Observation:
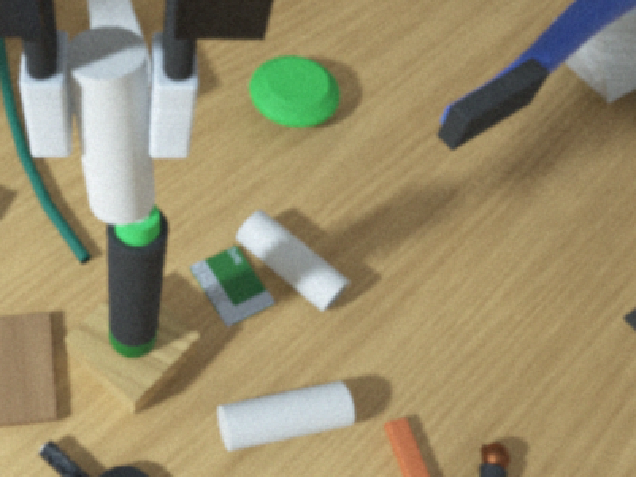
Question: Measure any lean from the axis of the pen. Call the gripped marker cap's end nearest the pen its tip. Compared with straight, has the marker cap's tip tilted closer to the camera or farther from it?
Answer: Closer to the camera.
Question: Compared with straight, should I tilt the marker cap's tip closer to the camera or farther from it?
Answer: Farther from the camera.
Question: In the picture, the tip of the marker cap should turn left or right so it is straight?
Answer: left
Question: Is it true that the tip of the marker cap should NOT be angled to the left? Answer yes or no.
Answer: no
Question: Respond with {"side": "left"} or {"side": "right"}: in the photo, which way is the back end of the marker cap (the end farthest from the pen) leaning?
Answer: {"side": "left"}
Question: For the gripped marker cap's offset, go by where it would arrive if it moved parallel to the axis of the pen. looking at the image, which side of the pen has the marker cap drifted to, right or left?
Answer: left
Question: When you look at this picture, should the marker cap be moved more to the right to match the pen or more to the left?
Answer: right
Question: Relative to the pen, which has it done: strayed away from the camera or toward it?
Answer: toward
